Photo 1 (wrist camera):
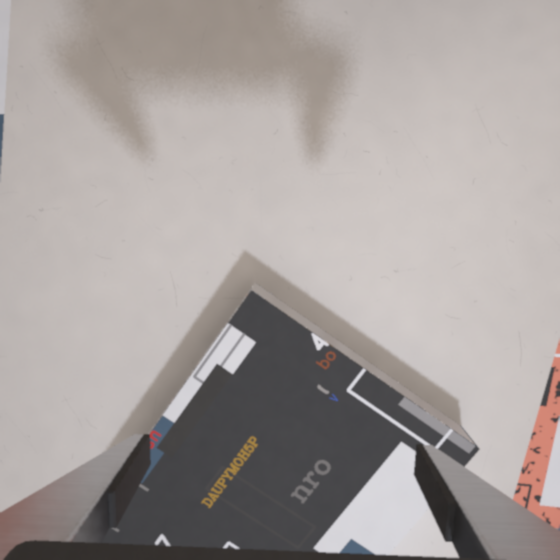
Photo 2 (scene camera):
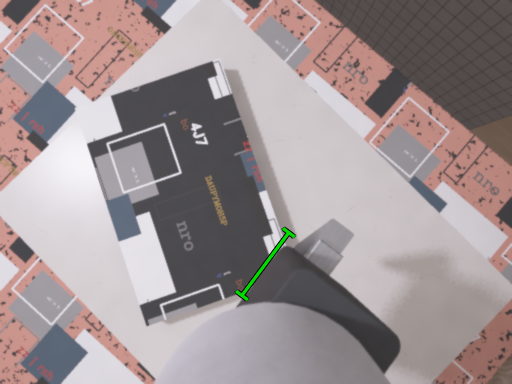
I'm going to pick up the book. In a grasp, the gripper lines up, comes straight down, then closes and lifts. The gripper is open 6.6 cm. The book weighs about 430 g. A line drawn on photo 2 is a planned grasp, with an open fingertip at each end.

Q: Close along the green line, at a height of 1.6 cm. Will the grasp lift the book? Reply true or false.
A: false
